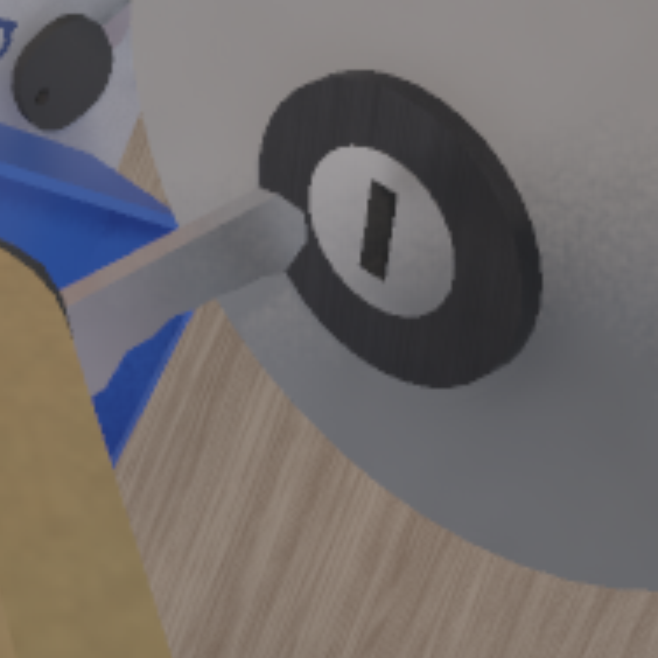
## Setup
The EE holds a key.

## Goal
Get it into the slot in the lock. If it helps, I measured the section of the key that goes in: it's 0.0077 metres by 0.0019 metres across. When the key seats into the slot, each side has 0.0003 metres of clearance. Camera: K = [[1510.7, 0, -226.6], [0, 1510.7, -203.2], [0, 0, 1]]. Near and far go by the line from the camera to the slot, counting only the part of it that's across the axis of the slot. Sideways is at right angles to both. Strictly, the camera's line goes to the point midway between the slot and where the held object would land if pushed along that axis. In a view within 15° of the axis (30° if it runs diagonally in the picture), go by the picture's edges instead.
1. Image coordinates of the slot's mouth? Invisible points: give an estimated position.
x=378, y=230
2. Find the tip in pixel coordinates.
x=295, y=223
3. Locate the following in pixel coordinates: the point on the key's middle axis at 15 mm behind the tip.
x=167, y=294
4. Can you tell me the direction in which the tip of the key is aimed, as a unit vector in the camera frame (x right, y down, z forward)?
[0.82, -0.20, 0.54]
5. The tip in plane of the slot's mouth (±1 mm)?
No
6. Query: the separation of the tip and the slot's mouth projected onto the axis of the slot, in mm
6.3
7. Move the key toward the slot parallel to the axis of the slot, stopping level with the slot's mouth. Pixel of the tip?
x=350, y=199
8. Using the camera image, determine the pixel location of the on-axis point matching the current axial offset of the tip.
x=323, y=255
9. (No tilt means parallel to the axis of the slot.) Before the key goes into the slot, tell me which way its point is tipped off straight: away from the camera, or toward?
Away
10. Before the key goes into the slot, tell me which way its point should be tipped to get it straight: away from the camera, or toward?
Toward
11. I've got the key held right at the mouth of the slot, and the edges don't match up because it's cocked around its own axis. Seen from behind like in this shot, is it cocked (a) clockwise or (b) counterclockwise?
b
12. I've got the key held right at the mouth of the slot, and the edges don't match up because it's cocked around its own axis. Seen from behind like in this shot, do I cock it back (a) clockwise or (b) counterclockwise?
a
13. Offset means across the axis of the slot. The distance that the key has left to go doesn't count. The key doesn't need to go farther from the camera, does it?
No, it doesn't.
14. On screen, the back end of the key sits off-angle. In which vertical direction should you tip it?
Up
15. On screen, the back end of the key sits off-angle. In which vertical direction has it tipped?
Down
